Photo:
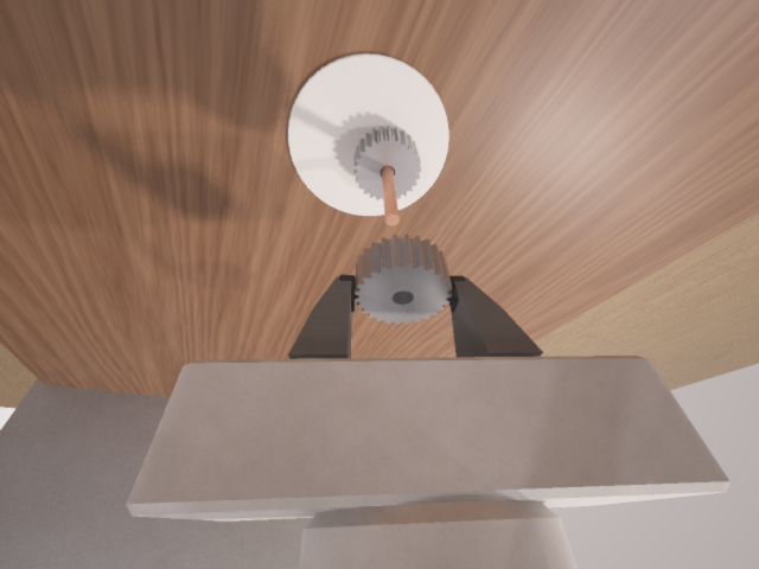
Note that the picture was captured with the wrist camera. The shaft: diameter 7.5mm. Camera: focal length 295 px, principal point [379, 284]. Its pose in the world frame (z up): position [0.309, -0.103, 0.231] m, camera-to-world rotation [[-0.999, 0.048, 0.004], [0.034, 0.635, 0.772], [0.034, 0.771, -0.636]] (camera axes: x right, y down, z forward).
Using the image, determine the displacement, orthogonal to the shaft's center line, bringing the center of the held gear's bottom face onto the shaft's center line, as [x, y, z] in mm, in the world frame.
[2.2, -4.9, 0.0]
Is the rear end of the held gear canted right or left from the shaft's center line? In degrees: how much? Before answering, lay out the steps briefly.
Leading end at [400, 268]
10 mm back along its center line: [402, 285]
If it were straight, that would be at [402, 285]
The difference has a component of 0.5 px left
At about 2.26 px/mm, that's 0.5 / 2.26 = 0.2 mm
Its rear end leans asin(0.2 / 10) = 1° that way, so its leading end points right
=> 1 degree left
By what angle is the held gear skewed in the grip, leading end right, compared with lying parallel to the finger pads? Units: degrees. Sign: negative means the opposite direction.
1
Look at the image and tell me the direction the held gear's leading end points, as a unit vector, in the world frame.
[-0.02, 0.01, -1.00]
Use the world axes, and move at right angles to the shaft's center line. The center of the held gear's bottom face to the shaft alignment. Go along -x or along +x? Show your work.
Move right ≈ -1.7 mm, along [-1.00, -0.09, 0.00]
Move to the far side ≈ -5.0 mm, along [-0.09, 1.00, 0.00]
x: -1.7 × -1.0 + -5.0 × -0.09 = 2.2 mm
=> +x
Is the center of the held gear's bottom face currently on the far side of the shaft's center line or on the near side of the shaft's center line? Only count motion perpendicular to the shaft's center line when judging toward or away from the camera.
Far side
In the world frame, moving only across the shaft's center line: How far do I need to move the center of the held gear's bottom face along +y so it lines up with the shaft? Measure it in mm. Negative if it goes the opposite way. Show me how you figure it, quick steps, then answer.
Move right ≈ -1.7 mm, along [-1.00, -0.09, 0.00]
Move to the far side ≈ -5.0 mm, along [-0.09, 1.00, 0.00]
y: -1.7 × -0.09 + -5.0 × 1.0 = -4.8 mm
=> -4.8
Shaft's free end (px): [392, 220]
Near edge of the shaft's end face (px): [391, 214]
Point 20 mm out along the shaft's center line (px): [394, 246]
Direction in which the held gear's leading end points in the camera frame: [-0.01, -0.76, 0.64]
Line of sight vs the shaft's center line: 38 degrees
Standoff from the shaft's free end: 29.7 mm
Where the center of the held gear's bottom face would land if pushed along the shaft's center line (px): [396, 227]
